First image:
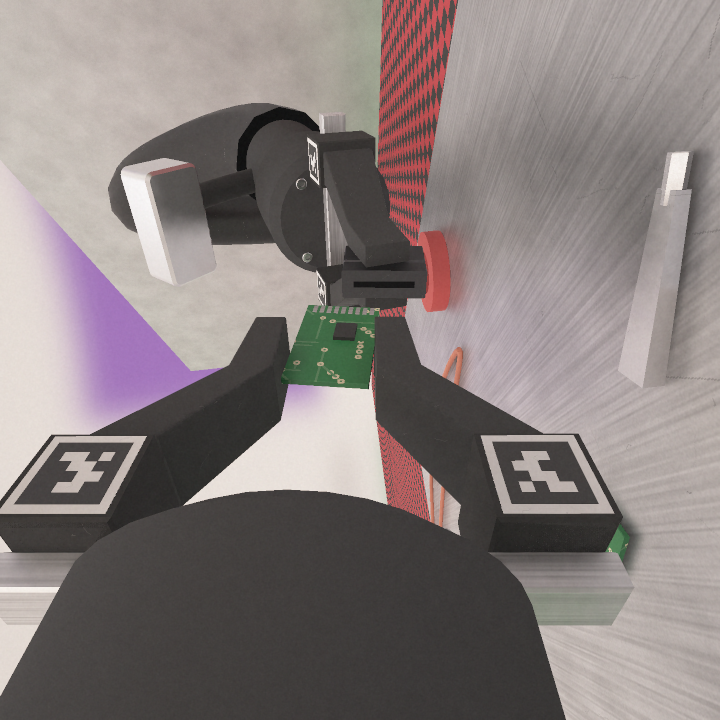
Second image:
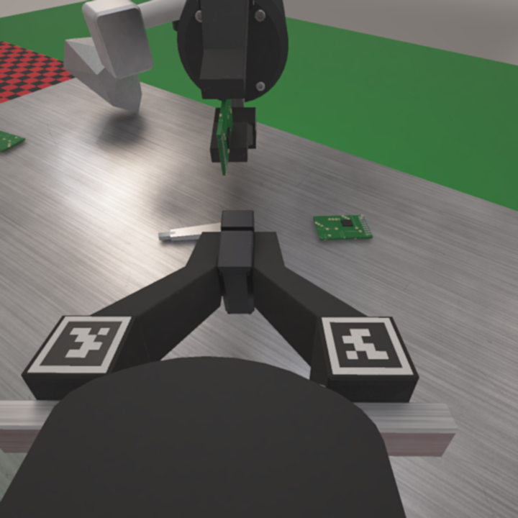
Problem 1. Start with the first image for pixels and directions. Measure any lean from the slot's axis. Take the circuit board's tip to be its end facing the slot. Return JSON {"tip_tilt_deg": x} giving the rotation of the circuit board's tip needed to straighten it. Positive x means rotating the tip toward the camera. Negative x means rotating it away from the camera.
{"tip_tilt_deg": -2}

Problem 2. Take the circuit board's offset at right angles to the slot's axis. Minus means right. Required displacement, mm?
-12.1 mm

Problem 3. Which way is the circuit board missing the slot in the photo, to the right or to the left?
It's missing it to the left.

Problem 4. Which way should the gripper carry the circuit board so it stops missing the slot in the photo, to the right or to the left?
It should carry it to the right.

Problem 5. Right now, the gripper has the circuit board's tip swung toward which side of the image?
Right

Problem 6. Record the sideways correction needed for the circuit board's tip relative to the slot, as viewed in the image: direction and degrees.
Left, 4°

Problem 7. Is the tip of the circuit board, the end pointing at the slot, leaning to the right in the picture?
Yes

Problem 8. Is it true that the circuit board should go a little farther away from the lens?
Yes

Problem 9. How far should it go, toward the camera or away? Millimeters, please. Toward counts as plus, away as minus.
-7.2 mm

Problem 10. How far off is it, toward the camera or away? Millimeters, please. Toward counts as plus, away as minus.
+7.2 mm
